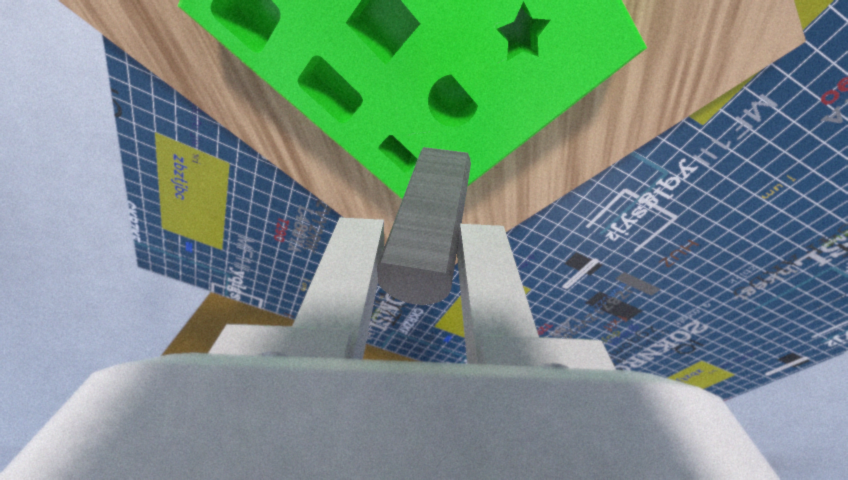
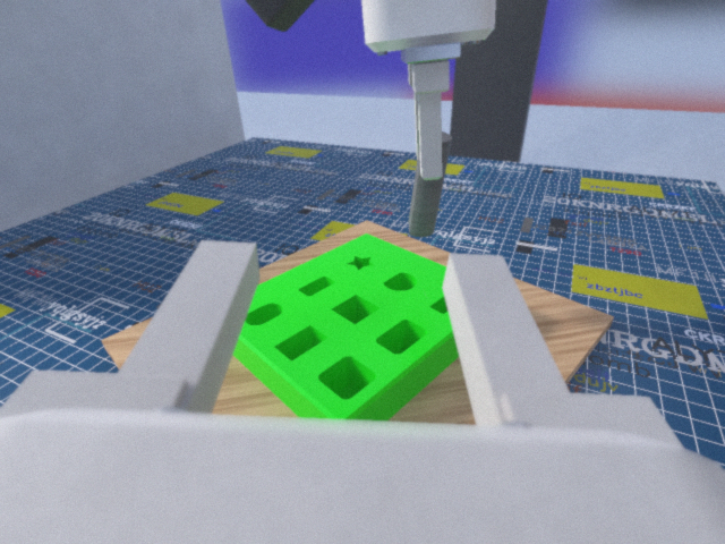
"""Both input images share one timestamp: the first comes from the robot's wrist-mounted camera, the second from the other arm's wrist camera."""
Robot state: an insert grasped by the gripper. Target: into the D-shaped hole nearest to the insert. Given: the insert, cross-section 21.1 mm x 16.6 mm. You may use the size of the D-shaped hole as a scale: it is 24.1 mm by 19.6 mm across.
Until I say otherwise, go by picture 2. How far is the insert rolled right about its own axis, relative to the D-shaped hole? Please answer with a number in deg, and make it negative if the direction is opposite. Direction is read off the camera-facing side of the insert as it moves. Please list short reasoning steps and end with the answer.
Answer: Across its leading end, its midline runs from (405, 227) to (430, 229)
Matched to the D-shaped hole, that would run from (408, 223) to (428, 233)
So it's rolled about 42° right
Answer: 42
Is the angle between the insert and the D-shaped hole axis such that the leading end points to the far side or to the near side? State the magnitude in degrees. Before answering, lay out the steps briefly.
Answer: If it were straight, the insert would be seen about 64° from end-on
It's seen about 60° from end-on
Its back end leans 64 - 60 = 4° to the near side, so its leading end points to the far side
Answer: far side, 4°
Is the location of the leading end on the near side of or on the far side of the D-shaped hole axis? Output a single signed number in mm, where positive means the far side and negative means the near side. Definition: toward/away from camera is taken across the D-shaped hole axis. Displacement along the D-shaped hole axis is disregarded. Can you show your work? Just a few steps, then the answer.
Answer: Picture 2: leading end at (418, 228), D-shaped hole at (399, 281)
Picture 1: leading end at (444, 163), D-shaped hole at (453, 101)
Let g be the gap along the axis, d the offset away from picture 2's camera, and s the offset to the right in picture 2
s ≈ 11.2 mm
In picture 2 it looks 34.7 mm out along the axis: 0.84 g + 0.55 d - 0.01 s = 34.7
In picture 1 it looks -1.4 mm across the axis (right is positive): 1.0 d - 0.07 s = -1.4
Solving: g = 41.8 mm, d = -0.6 mm
Answer: -0.6
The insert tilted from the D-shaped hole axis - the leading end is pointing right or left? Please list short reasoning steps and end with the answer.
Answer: Leading end at (418, 228)
30 mm back along its center line: (425, 186)
If it were straight, that would be at (420, 184)
The difference has a component of 4.9 px right
At about 1.65 px/mm, that's 4.9 / 1.65 = 3.0 mm
Its back end leans asin(3.0 / 30) = 6° that way, so its leading end points left
Answer: left
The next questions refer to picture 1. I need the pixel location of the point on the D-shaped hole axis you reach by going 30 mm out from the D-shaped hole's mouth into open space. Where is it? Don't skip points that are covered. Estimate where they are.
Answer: (451, 124)
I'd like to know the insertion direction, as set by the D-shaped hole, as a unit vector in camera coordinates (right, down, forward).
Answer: [0.08, -0.63, 0.77]
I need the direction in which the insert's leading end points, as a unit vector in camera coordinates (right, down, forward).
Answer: [0.17, -0.69, 0.70]
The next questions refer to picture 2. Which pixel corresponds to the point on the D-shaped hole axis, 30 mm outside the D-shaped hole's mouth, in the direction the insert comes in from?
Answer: (400, 244)
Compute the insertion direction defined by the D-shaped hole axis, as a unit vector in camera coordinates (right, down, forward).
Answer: [0.03, 0.85, 0.53]
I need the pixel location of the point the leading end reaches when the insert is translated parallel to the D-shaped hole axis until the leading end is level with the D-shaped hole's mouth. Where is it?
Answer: (415, 282)
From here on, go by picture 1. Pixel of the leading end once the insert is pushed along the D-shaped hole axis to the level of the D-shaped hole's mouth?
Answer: (448, 124)
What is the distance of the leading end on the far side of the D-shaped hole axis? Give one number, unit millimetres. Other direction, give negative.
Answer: 11.2
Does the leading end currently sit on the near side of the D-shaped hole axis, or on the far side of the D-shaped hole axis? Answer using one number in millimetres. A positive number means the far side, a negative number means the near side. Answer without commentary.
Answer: 11.2
